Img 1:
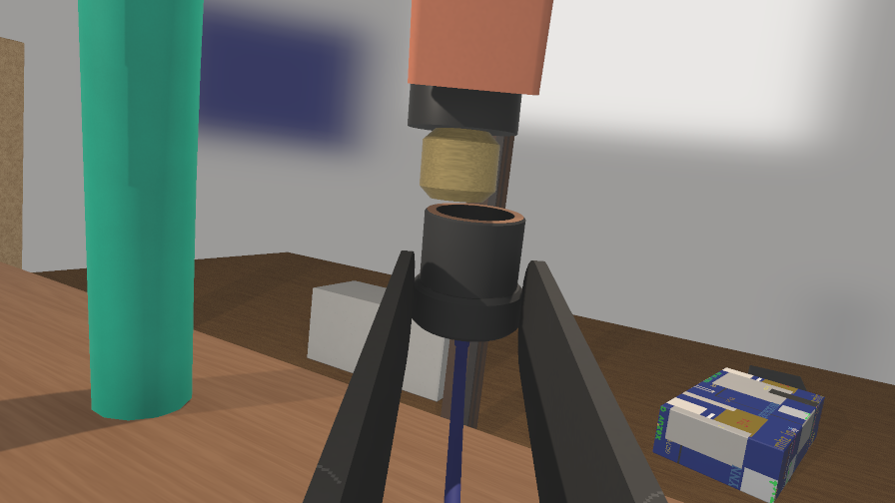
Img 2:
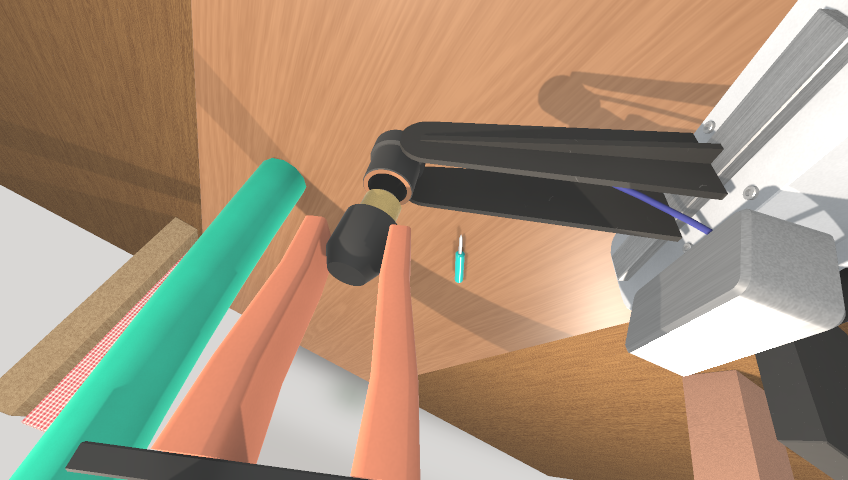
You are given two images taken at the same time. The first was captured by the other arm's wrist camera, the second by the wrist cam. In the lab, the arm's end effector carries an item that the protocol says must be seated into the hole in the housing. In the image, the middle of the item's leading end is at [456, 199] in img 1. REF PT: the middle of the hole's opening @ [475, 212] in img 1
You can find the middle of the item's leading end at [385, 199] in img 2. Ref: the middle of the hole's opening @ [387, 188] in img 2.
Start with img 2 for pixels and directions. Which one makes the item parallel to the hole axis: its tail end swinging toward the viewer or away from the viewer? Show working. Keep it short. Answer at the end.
Tip at [385, 199]
30 mm back along its center line: [355, 257]
If it were straight, that would be at [363, 258]
The difference has a component of 1.4 px away from the viewer
At about 1.42 px/mm, that's 1.4 / 1.42 = 1.0 mm
Its tail end leans asin(1.0 / 30) = 2° that way, so its tip points toward the viewer
So: toward
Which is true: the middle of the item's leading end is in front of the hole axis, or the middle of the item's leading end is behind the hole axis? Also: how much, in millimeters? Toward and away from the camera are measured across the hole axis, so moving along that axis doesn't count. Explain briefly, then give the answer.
Img 2: tip at [385, 199], hole at [387, 188]
Img 1: tip at [456, 199], hole at [475, 212]
Let g be the gap along the axis, d the offset away from img 2's camera, and s the offset to the right in img 2
s ≈ 0.7 mm
In img 2 it looks 4.4 mm out along the axis: 0.74 g + 0.68 d = 4.4
In img 1 it looks -4.1 mm across the axis (right is positive): -0.97 d - 0.25 s = -4.1
Solving: g = 2.2 mm, d = 4.0 mm
So: 4.0 mm behind
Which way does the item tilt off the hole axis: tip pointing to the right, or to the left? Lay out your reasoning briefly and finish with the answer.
Tip at [385, 199]
30 mm back along its center line: [355, 257]
If it were straight, that would be at [363, 258]
The difference has a component of 7.8 px to the left
At about 2.81 px/mm, that's 7.8 / 2.81 = 2.8 mm
Its tail end leans asin(2.8 / 30) = 5° that way, so its tip points to the right
So: right
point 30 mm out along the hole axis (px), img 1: [491, 58]
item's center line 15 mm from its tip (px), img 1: [462, 125]
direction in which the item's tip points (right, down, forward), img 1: [-0.08, 0.98, 0.16]
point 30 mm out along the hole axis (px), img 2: [365, 247]
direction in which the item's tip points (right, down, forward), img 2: [0.29, -0.76, 0.58]
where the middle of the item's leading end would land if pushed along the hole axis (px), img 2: [386, 195]
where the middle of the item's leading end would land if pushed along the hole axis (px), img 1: [455, 210]
